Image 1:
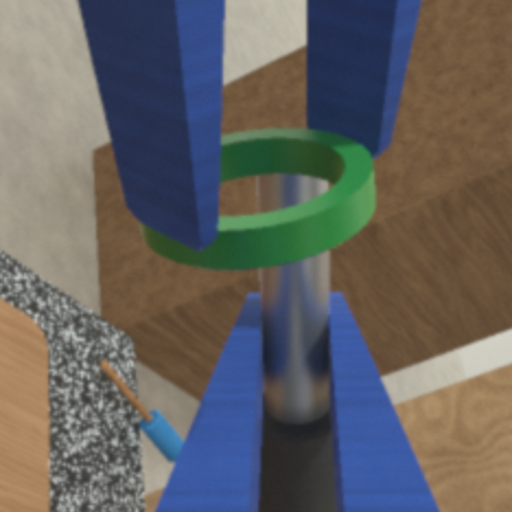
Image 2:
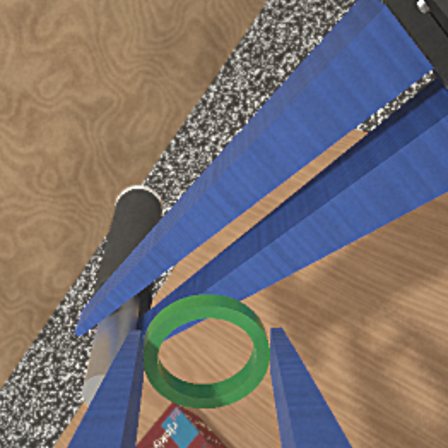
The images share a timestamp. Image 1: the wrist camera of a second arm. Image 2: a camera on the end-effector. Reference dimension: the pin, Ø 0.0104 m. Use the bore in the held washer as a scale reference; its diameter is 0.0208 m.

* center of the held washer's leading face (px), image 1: (257, 212)
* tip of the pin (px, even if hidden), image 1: (291, 154)
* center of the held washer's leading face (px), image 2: (205, 345)
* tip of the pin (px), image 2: (104, 393)
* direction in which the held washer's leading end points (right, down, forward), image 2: [-0.05, -0.49, 0.87]
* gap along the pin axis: 4.6 mm
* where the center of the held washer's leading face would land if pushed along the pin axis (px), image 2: (205, 334)
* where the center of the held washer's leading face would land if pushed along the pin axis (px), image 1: (259, 247)

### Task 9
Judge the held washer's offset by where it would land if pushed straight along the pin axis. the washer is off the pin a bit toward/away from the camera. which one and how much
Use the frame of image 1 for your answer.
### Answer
toward, 27.6 mm

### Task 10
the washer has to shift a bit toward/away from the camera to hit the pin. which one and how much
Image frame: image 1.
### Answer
away, 27.6 mm

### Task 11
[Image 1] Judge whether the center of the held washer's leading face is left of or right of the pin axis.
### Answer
left

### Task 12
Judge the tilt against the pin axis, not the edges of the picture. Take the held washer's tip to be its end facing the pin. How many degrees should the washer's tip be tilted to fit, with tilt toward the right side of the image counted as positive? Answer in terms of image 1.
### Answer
-5°

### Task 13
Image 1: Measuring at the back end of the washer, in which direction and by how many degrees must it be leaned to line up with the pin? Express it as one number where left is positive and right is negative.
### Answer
-5°
